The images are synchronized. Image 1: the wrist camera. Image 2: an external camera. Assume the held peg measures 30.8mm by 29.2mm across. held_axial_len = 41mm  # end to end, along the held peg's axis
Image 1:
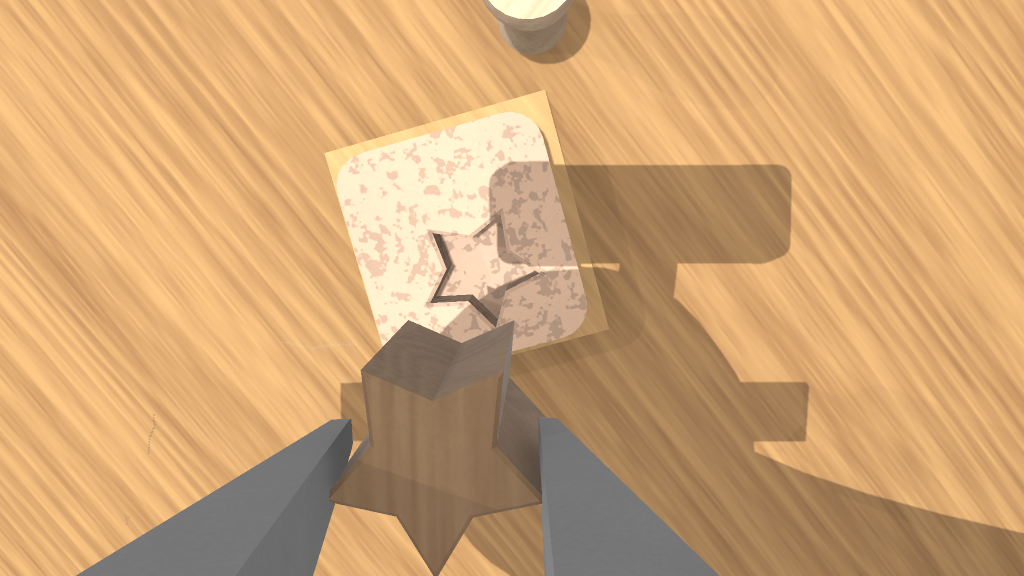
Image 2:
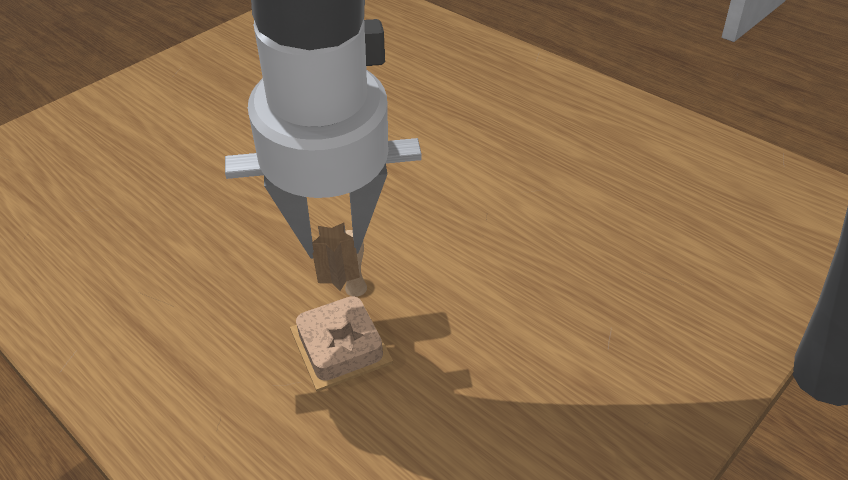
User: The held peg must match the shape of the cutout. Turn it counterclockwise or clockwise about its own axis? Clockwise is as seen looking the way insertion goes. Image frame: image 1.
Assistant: Counterclockwise
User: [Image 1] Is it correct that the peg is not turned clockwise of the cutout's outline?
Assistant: No
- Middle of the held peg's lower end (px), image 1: [462, 390]
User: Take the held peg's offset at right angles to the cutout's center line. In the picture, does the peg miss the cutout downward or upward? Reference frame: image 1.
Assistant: It misses downward in the picture.
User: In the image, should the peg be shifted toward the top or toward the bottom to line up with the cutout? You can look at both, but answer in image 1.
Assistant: Toward the top
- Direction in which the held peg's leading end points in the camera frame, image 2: [0.03, 0.72, 0.69]
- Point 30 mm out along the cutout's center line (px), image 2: [340, 312]
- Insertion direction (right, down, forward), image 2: [0.03, 0.72, 0.69]
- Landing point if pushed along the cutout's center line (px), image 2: [349, 347]
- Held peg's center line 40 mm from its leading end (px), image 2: [332, 236]
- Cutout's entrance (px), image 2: [344, 336]
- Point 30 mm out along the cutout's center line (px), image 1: [469, 284]
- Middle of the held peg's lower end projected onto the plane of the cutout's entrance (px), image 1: [491, 315]
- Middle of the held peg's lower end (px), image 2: [338, 276]
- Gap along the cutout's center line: 83 mm
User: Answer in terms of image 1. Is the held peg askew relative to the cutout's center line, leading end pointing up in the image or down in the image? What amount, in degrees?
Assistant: 0°
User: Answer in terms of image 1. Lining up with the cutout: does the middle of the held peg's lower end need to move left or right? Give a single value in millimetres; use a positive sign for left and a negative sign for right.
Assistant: 3
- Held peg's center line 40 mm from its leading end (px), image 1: [434, 464]
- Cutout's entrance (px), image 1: [479, 270]
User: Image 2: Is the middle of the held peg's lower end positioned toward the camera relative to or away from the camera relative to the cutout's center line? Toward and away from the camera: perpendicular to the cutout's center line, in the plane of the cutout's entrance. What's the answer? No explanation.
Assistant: Toward
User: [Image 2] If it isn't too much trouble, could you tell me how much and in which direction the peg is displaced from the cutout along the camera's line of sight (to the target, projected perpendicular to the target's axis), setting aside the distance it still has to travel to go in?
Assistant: 13 mm toward the camera
